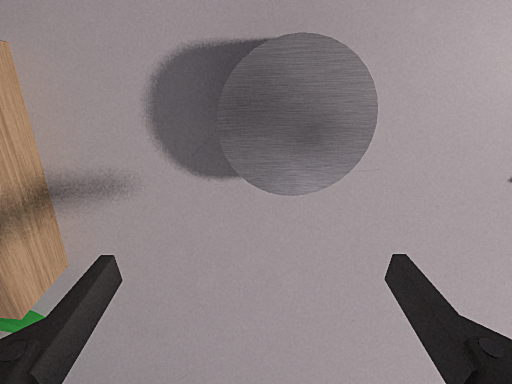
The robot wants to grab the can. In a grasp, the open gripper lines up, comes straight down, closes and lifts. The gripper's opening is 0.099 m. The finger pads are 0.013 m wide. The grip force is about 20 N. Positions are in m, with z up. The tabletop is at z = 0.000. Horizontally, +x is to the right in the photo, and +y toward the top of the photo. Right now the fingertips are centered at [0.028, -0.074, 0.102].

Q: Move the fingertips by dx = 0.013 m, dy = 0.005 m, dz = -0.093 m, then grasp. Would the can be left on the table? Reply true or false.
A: true

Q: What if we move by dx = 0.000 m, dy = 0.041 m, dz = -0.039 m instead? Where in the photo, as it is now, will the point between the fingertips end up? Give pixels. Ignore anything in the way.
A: [253, 128]

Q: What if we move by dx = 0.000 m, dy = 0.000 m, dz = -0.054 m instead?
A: [253, 196]

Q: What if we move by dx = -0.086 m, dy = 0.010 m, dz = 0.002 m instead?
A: [3, 252]

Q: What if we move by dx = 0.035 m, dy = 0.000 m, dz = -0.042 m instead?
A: [322, 207]
